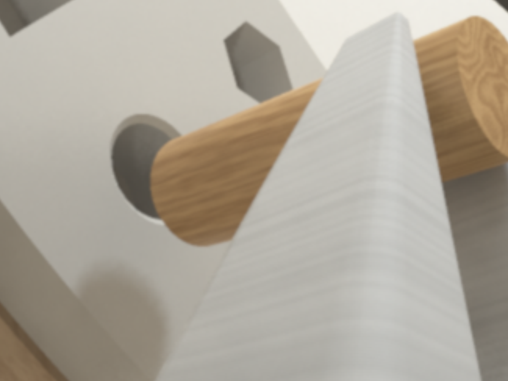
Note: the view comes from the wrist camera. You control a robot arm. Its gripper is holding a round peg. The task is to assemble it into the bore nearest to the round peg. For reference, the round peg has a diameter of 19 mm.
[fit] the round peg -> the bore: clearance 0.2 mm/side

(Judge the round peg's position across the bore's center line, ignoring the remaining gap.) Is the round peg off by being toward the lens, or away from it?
Toward the lens, 8.7 mm.

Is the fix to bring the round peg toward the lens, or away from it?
Away from the lens, 8.7 mm.

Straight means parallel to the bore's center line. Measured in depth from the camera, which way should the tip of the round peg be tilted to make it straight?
Toward the camera

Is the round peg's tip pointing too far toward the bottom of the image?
No

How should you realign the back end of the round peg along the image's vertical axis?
Tilt it up

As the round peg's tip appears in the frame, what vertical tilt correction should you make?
Tip tilted down

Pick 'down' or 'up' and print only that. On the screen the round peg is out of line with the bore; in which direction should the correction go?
up

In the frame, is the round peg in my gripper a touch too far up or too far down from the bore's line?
down
